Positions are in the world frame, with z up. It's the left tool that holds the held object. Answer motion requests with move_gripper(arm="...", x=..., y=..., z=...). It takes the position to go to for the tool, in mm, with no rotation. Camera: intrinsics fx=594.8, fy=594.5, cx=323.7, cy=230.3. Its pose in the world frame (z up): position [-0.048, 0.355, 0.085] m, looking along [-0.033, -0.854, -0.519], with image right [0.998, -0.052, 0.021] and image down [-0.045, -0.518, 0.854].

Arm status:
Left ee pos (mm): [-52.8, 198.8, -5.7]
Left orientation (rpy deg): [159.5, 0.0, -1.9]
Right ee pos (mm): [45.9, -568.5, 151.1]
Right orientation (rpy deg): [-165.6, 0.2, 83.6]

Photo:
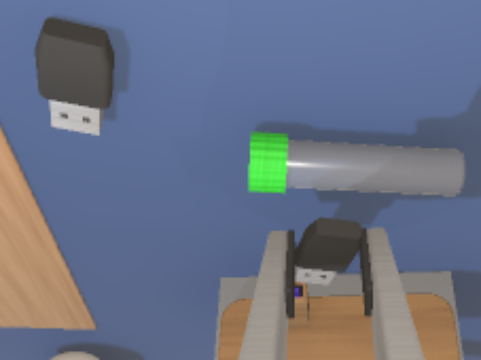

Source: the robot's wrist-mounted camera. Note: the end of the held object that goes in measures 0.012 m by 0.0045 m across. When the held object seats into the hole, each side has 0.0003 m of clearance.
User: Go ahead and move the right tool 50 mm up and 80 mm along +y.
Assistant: move_gripper(arm="right", x=45.9, y=-488.5, z=201.1)
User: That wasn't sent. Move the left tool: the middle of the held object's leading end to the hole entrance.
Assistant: move_gripper(arm="left", x=-63.0, y=184.4, z=-8.0)
